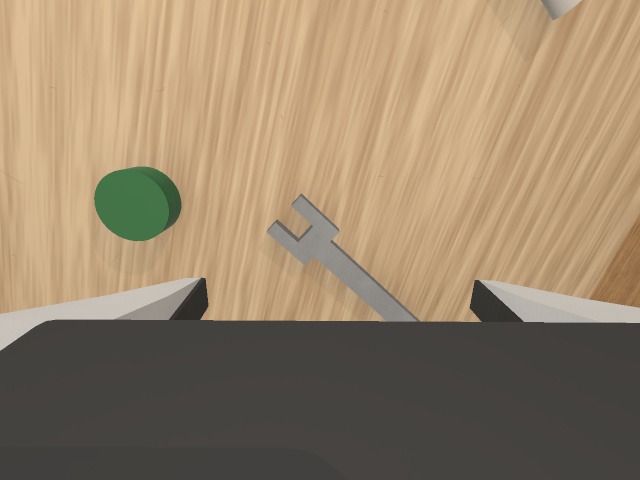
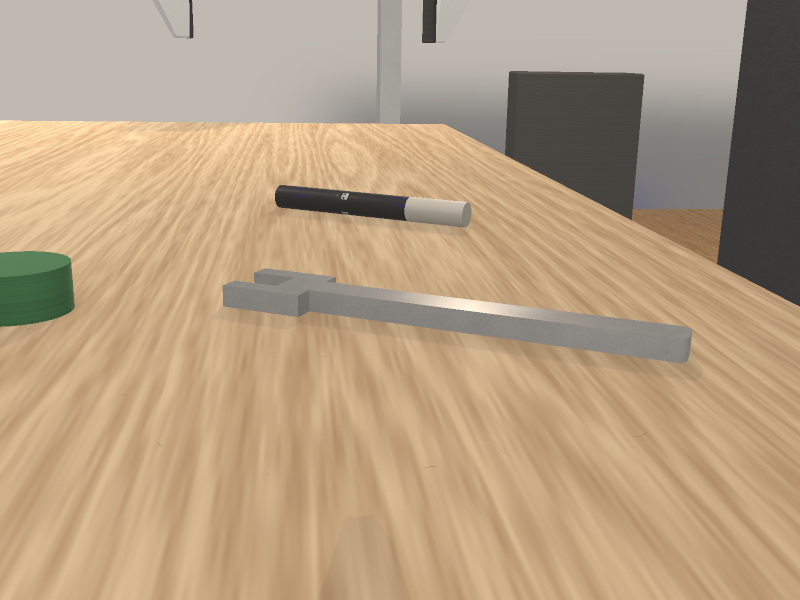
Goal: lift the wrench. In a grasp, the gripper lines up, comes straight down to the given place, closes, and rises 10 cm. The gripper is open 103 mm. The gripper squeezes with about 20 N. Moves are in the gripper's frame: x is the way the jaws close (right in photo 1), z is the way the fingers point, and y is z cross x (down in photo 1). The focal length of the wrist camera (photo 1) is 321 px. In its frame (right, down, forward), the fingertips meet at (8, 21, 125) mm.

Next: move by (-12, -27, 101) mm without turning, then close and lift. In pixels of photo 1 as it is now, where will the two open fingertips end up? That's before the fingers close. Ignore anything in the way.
(233, 182) and (389, 184)

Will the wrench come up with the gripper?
No
